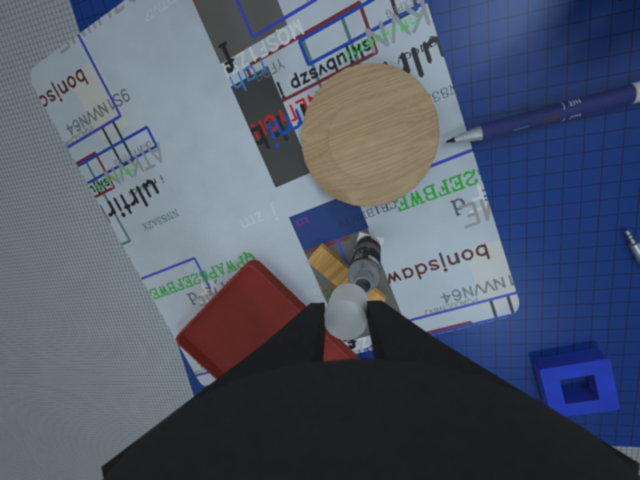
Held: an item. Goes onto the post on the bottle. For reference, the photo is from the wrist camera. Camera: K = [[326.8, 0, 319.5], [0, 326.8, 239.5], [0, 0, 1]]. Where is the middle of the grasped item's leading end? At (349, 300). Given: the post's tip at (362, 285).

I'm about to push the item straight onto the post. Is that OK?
No. Move the item 5.7 mm right and 17.8 mm away from the camera. Then push it straight on.
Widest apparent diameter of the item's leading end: 38 px
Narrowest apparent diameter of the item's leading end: 35 px
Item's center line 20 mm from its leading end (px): (345, 319)
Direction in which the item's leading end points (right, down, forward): [0.18, -0.21, 0.96]
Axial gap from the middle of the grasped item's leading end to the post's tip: 69.7 mm
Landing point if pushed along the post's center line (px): (358, 259)
